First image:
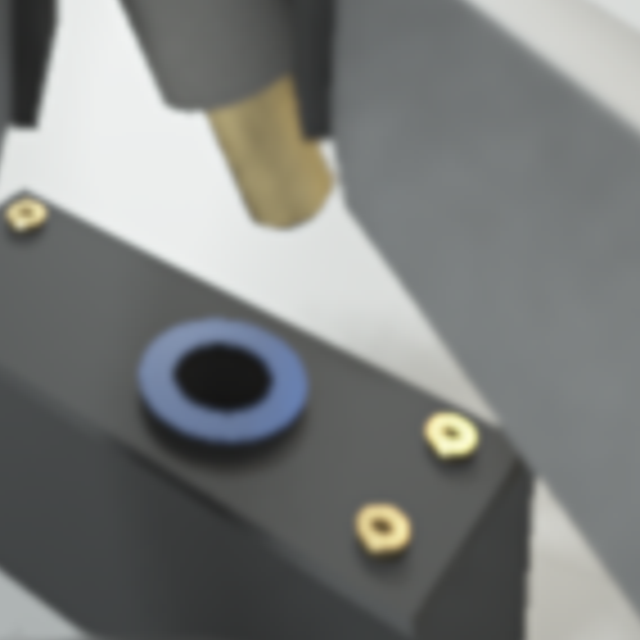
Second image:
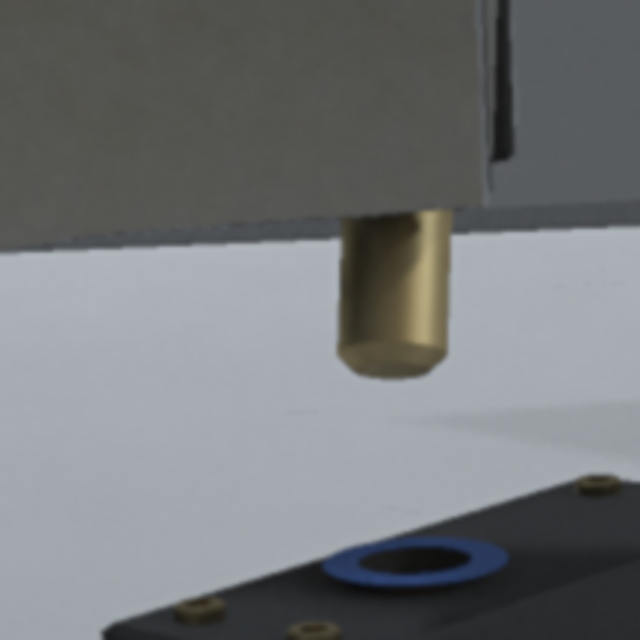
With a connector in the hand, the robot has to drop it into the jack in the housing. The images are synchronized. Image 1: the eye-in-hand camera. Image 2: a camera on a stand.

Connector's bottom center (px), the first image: (296, 208)
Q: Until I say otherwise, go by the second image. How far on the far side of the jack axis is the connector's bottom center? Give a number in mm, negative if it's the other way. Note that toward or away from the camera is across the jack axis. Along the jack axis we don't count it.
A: -6
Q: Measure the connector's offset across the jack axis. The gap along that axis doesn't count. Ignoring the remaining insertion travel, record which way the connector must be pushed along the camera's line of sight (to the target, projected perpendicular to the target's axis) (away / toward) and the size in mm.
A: Away, 6 mm
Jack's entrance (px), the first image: (222, 376)
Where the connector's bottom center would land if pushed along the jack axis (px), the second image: (397, 580)
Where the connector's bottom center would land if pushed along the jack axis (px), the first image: (289, 385)
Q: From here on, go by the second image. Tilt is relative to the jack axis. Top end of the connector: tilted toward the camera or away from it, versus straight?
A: Away
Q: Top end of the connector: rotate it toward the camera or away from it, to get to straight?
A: Toward
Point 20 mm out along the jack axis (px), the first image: (229, 163)
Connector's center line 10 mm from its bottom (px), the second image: (395, 242)
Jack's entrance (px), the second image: (414, 560)
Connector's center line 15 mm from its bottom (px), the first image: (229, 53)
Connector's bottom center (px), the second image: (391, 371)
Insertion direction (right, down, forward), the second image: [0.08, 0.94, 0.33]
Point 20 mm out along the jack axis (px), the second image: (407, 311)
